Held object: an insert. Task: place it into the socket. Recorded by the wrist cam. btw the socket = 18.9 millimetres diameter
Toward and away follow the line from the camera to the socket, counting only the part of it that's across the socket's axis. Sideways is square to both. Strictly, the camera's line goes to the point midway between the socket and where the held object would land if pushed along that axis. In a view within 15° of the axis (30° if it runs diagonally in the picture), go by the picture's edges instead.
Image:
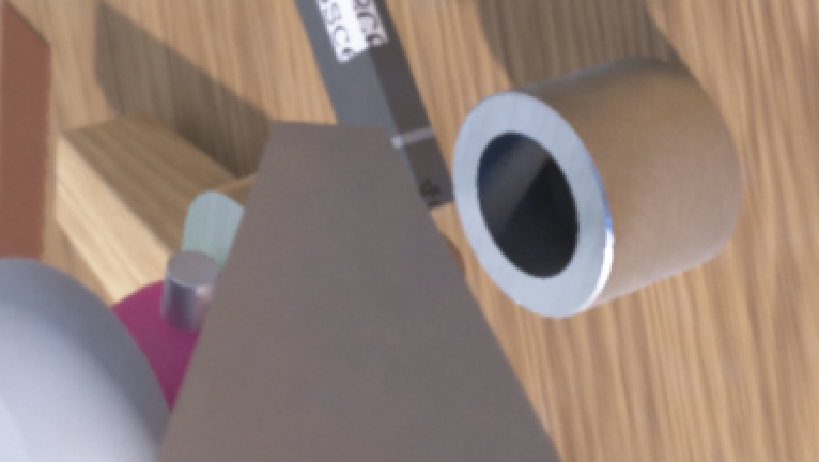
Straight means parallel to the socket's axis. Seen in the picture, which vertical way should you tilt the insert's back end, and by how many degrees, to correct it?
Up, 4°
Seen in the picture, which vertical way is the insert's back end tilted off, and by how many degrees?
Down, 4°
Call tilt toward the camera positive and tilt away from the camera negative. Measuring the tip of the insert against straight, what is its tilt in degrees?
-3°
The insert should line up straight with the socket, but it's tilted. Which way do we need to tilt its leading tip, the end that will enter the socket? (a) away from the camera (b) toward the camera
b
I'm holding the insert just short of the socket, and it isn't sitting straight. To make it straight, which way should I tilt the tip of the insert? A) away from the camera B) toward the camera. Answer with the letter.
B
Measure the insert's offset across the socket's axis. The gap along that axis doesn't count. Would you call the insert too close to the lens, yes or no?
Yes
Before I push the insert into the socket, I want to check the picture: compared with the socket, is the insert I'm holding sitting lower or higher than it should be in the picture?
lower
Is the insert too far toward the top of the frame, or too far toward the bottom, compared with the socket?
Too far toward the bottom
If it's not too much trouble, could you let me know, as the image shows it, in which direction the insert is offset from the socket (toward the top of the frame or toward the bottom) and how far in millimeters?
Toward the bottom of the frame, 3.4 mm
